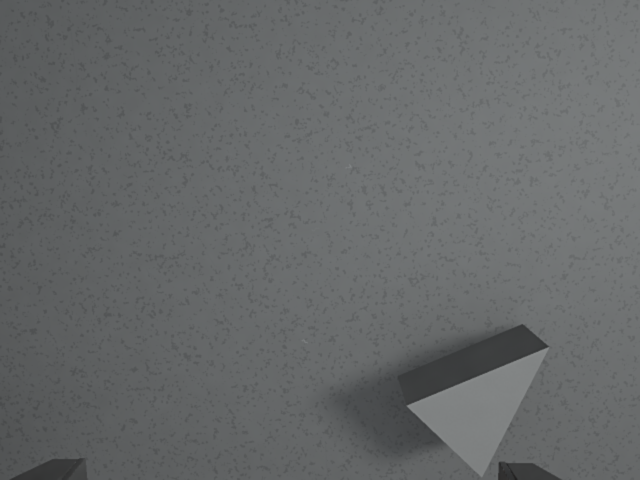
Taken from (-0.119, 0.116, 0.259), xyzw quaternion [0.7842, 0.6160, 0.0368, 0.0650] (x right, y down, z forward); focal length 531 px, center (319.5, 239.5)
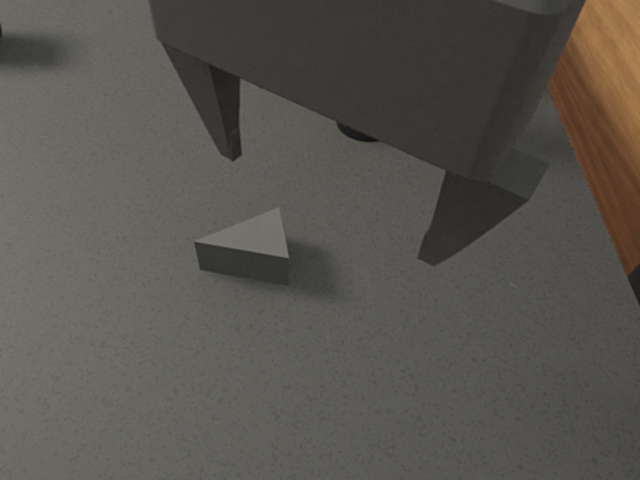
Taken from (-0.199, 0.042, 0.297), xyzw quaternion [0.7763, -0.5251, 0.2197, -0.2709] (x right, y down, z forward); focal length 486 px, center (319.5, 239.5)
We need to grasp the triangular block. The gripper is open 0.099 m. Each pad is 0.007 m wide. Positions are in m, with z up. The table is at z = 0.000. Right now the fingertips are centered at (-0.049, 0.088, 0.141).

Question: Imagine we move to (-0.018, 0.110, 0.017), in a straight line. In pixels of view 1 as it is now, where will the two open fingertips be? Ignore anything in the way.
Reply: (266, 370) and (474, 371)

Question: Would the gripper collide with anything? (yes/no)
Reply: yes

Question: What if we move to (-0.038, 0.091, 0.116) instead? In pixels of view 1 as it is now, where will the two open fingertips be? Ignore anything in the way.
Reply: (145, 451) and (487, 454)

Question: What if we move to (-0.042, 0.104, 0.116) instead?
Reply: (183, 429) and (527, 432)

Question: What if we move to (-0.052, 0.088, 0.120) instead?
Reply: (118, 415) and (471, 418)

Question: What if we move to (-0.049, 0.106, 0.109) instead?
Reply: (190, 397) and (521, 399)

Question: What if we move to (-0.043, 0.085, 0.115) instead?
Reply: (123, 438) and (462, 440)
